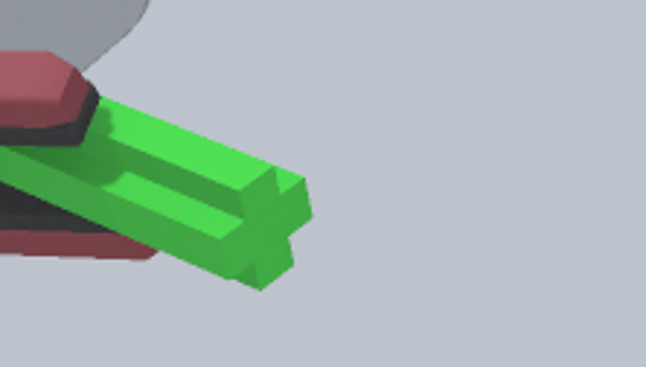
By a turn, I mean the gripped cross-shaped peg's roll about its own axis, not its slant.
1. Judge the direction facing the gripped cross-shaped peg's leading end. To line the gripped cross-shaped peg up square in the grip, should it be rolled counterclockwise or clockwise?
Counterclockwise
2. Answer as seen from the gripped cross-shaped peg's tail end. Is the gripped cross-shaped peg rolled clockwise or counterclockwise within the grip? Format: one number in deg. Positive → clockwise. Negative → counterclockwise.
-21.2
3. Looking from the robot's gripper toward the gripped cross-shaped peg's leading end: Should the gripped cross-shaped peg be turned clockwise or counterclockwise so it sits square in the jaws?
Clockwise
